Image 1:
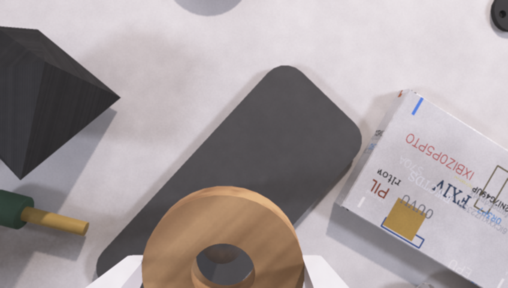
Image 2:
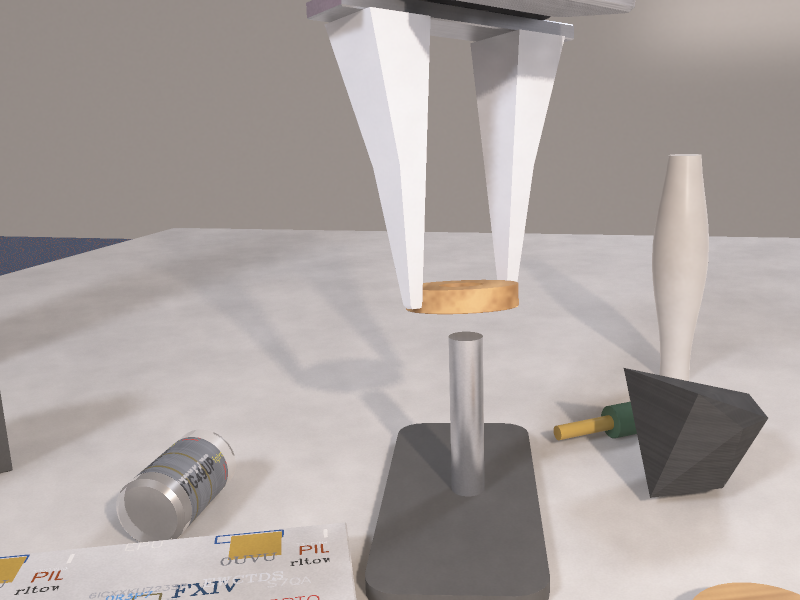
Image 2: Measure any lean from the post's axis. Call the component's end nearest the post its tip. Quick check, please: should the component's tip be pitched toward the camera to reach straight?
No
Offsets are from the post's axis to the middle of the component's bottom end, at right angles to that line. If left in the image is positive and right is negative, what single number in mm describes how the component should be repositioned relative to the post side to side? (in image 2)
-1.2 mm
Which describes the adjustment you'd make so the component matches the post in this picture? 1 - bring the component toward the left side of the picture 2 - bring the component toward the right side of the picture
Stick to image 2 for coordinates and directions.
2
